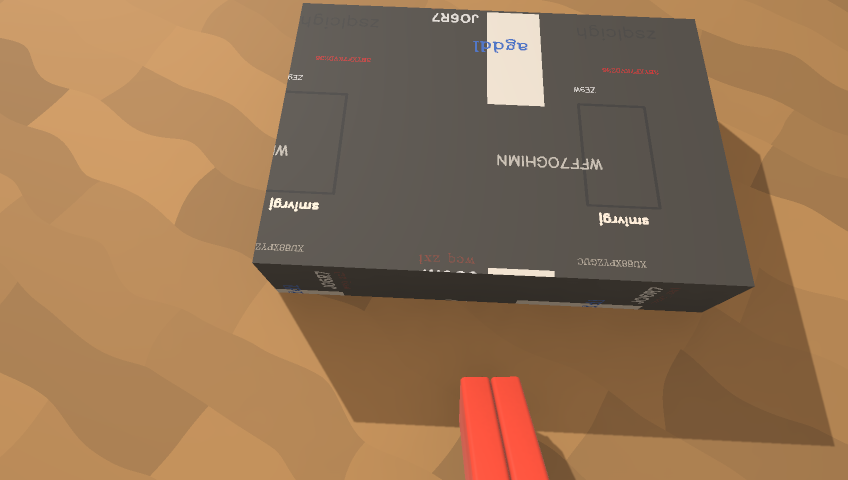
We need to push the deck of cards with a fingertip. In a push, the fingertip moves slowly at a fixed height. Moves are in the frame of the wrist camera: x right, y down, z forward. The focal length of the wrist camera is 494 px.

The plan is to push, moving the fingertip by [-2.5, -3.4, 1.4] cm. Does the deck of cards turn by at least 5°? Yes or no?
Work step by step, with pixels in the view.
The push goes from [487, 395] to [369, 227].
In the view, it goes mostly up.
The center of mass is at [493, 151]. Projected to the push's height, it's at [490, 163].
The push's line passes left of the center of mass.
Pushing up, left of the center of mass, turns it clockwise.
Answer: Yes

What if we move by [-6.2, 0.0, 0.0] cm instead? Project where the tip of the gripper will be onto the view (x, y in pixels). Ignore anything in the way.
[176, 395]
